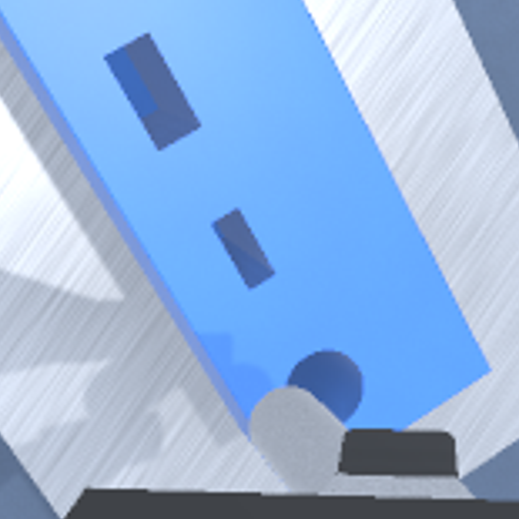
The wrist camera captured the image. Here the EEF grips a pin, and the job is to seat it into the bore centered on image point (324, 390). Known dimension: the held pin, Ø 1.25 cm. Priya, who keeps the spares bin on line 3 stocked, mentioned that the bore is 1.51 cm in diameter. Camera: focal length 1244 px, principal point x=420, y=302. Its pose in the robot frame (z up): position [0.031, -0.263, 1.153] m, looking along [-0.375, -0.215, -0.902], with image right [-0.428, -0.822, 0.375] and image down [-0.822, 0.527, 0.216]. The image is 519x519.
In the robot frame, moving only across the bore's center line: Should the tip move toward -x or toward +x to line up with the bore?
-x
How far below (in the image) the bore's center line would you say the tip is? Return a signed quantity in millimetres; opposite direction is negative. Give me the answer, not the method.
-2.1
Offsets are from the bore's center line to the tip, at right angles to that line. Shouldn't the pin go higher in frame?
No
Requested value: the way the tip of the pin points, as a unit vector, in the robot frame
[0.00, 0.00, -1.00]
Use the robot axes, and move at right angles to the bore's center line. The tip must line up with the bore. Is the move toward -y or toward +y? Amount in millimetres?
-y, 10.7 mm
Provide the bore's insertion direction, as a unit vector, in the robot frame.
[0.00, 0.00, -1.00]
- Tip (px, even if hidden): x=284, y=420
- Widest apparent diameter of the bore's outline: 83 px
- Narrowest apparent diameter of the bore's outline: 75 px
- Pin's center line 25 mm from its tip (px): x=331, y=473
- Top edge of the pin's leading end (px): x=283, y=392
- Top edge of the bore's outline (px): x=324, y=350
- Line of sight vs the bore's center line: 24°
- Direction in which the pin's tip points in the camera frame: [-0.37, -0.22, 0.90]
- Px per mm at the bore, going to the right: 5.3
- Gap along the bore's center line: 19.7 mm
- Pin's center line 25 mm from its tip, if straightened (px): x=331, y=473
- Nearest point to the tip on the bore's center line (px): x=360, y=423
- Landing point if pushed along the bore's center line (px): x=253, y=387
